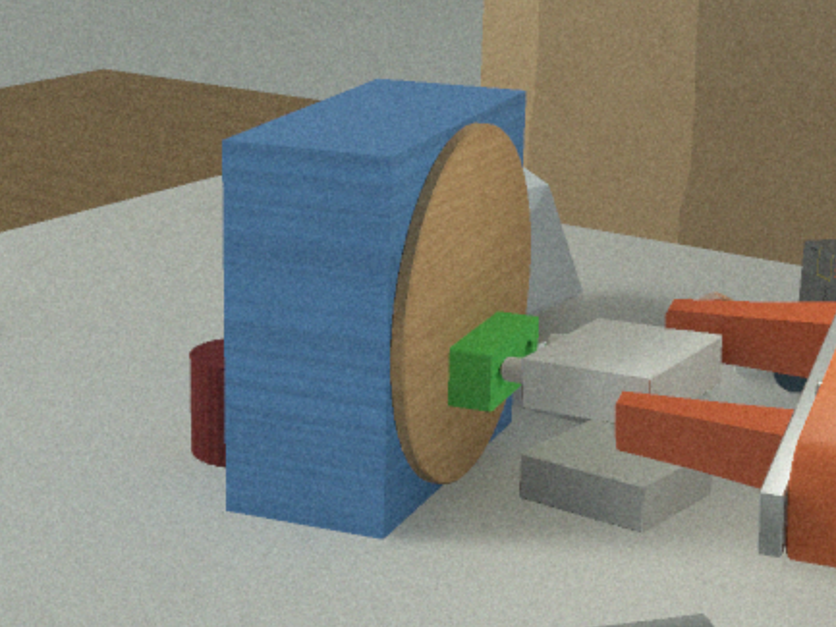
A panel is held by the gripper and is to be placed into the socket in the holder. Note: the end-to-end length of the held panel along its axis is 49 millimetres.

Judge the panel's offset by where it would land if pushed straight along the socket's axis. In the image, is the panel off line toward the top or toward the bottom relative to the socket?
Toward the top
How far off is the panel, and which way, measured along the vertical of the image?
2.4 mm toward the top
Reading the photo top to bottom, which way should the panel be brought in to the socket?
Toward the bottom
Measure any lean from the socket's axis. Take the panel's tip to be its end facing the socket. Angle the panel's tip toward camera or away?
toward
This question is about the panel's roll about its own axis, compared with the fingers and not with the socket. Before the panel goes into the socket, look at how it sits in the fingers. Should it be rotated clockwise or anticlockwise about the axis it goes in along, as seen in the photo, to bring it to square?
It should be rotated anticlockwise.
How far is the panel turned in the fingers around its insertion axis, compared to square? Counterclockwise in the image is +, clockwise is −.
-13°
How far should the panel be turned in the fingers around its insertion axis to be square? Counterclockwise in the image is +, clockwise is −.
13°
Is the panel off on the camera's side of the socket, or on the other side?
the camera's side
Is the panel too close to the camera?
Yes.
